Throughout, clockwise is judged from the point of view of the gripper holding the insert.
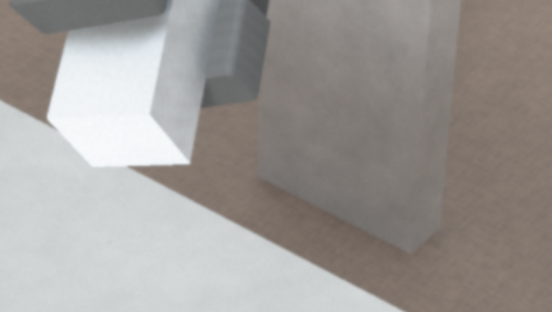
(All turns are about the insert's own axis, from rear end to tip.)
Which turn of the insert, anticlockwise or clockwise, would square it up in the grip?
Clockwise
